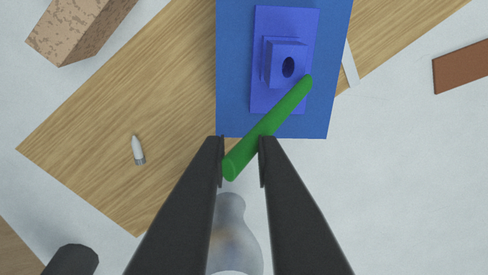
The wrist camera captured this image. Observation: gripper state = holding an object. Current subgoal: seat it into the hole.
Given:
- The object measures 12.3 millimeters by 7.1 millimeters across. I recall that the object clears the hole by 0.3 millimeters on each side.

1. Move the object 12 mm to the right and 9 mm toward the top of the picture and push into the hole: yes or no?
No. That move goes the wrong way. Swing the object's rear end 33 degrees to the right and 9 degrees toward the top of the picture, pivoting on its leading end. Twist it 2 degrees clockwise, as seen from its rear end. Shift the object 12 mm to the left and 9 mm toward the top of the picture. Then slide it straight in.

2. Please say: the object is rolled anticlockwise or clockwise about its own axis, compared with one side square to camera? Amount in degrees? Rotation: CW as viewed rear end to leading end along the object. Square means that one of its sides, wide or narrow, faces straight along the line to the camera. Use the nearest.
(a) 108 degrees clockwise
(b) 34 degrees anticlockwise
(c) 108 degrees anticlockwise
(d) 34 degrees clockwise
b
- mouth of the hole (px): (288, 67)
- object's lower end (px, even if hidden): (307, 82)
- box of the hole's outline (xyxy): [282, 57, 294, 78]
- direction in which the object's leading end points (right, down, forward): [0.50, -0.50, 0.71]
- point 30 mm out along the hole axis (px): (300, 78)
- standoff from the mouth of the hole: 3 mm
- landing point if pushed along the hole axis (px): (305, 81)
